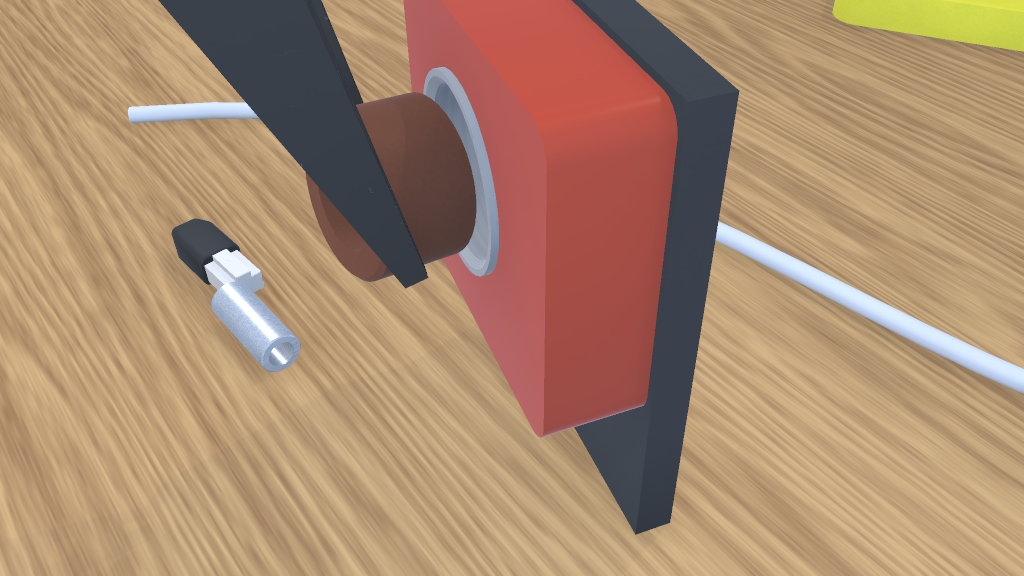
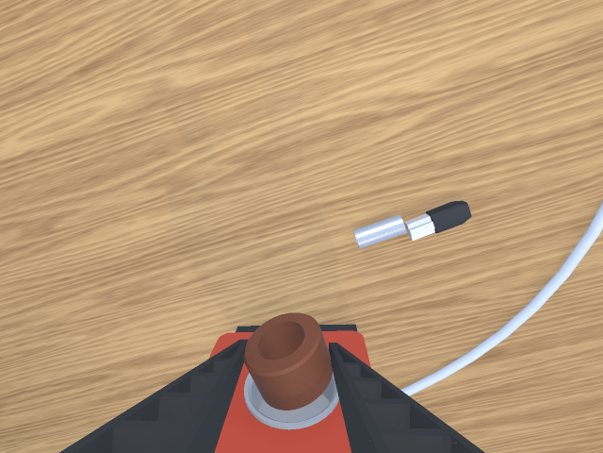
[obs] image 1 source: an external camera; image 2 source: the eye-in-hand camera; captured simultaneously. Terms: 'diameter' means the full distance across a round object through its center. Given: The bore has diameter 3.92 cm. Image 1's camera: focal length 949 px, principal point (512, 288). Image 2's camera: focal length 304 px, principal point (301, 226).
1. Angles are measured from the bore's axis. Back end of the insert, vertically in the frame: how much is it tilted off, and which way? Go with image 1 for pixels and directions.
3°, down
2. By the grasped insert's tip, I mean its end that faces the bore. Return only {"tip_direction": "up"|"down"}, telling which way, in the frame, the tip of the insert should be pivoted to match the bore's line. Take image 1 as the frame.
{"tip_direction": "down"}
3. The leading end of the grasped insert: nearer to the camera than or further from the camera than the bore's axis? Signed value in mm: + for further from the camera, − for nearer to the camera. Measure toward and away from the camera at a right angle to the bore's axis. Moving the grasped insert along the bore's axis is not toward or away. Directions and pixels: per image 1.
1.4
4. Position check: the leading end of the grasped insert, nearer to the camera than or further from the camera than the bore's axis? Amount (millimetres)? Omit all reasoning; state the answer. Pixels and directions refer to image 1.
1.4 mm further
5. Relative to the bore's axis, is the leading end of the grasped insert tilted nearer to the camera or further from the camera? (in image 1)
further
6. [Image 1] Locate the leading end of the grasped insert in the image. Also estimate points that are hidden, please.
(429, 175)
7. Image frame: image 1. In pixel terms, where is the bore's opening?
(454, 174)
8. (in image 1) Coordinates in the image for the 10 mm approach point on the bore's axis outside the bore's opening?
(410, 184)
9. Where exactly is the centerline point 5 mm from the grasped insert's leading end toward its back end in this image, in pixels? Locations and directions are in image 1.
(409, 180)
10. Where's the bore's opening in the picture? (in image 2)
(292, 381)
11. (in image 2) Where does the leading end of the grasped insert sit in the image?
(295, 373)
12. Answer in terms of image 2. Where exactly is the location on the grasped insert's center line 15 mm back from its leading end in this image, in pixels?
(285, 349)
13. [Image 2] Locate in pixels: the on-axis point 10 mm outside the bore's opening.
(291, 364)
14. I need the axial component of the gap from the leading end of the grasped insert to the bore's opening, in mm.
5.1
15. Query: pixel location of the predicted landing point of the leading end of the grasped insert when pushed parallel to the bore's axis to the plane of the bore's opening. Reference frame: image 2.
(296, 381)
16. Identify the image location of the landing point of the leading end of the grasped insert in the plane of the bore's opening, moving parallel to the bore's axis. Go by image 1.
(452, 170)
